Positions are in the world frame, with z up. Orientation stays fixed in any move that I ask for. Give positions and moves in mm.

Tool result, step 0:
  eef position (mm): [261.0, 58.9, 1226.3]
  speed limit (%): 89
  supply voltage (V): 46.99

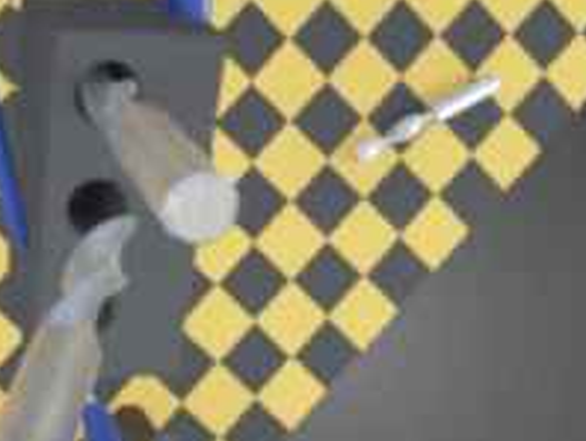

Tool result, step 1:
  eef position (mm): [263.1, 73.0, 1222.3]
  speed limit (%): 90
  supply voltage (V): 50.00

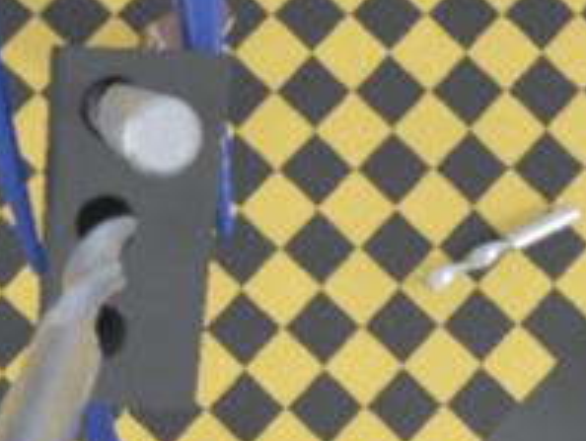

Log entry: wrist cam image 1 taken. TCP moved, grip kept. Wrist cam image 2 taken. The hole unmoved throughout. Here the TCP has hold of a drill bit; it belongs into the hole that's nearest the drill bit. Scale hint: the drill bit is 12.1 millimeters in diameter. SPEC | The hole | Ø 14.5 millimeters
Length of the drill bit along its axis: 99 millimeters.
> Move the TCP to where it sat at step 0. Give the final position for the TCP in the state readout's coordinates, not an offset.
[261.0, 58.9, 1226.3]
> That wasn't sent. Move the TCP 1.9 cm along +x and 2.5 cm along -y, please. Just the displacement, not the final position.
[19.0, -25.0, 0.0]
